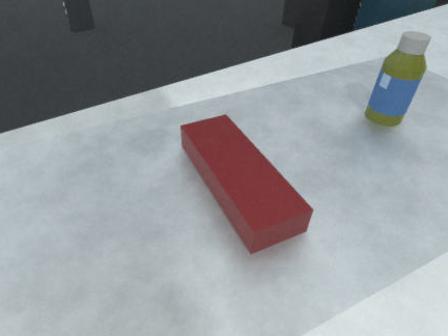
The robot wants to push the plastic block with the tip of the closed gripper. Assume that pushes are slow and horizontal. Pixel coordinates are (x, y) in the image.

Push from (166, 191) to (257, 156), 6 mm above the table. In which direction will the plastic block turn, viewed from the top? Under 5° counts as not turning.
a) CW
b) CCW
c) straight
a
